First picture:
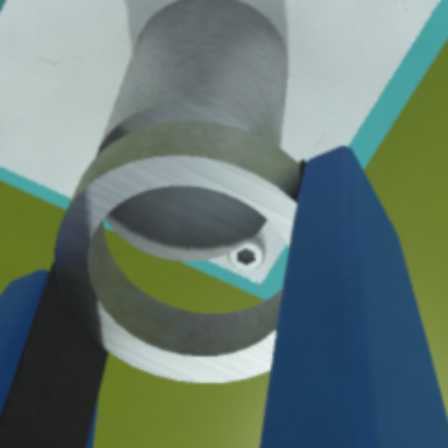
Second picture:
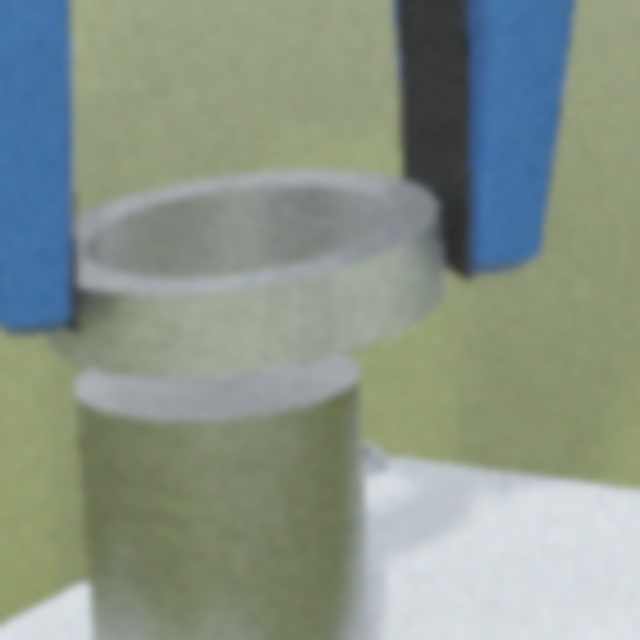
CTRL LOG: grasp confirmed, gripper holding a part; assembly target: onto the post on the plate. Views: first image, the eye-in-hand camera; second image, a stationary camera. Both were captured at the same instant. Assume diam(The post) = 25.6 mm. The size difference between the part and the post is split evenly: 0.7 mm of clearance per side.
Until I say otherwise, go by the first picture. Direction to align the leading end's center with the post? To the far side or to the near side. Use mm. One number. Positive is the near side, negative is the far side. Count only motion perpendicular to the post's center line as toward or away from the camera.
2.0
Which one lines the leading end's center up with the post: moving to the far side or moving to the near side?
Near side
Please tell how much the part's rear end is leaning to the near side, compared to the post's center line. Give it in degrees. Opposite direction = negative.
-2.6
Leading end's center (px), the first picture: [202, 233]
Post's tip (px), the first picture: [184, 184]
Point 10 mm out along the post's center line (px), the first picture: [173, 231]
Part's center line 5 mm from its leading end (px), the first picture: [195, 259]
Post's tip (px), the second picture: [216, 378]
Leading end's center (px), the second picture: [246, 312]
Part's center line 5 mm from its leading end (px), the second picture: [239, 258]
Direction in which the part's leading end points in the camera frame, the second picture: [0.14, 0.91, 0.38]
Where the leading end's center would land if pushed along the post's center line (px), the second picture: [250, 386]
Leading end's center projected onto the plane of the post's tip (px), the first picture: [208, 201]
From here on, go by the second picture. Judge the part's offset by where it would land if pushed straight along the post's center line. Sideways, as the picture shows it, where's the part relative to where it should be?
Too far right
